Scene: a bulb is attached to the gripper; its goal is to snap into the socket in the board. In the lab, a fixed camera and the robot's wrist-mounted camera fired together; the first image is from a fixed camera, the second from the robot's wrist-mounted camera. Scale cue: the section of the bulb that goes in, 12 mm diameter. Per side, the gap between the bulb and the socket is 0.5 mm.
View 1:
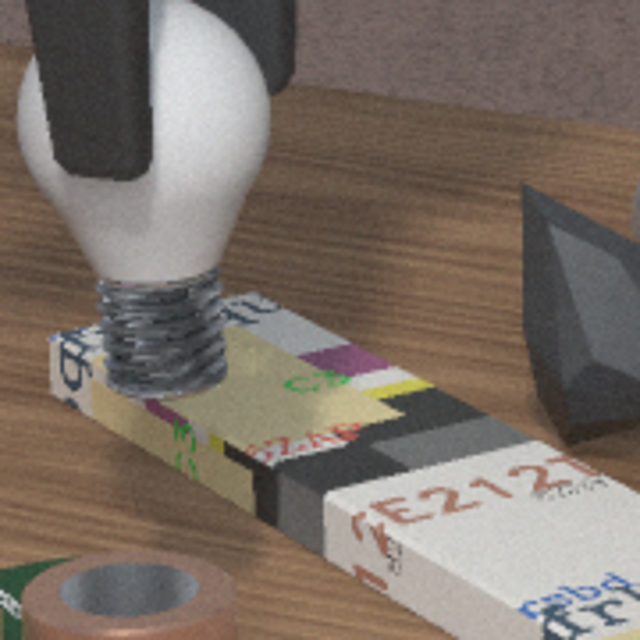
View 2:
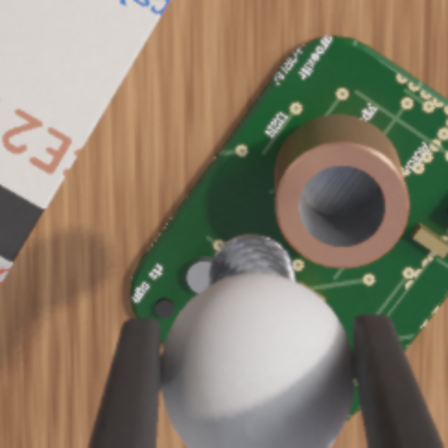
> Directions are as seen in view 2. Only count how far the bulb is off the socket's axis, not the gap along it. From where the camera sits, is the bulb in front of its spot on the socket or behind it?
behind
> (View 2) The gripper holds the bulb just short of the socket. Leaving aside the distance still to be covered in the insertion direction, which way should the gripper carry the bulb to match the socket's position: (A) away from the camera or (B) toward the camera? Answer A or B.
B
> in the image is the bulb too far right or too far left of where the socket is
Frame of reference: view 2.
too far left
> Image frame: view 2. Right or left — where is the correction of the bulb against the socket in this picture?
Right
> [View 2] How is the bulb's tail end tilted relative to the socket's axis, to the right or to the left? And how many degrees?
right, 1.9°
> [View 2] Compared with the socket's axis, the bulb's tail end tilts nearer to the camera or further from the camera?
further
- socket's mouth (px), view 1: (129, 589)
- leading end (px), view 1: (166, 379)
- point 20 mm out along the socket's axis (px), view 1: (121, 389)
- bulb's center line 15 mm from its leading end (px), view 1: (154, 231)
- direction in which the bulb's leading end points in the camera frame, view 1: [0.02, 0.94, 0.35]
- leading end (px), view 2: (251, 272)
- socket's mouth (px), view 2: (342, 206)
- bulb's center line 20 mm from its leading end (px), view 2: (255, 347)
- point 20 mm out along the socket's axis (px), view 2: (350, 264)
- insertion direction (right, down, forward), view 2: [0.05, -0.17, 0.98]
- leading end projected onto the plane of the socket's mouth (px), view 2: (252, 225)
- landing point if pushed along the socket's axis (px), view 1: (172, 534)
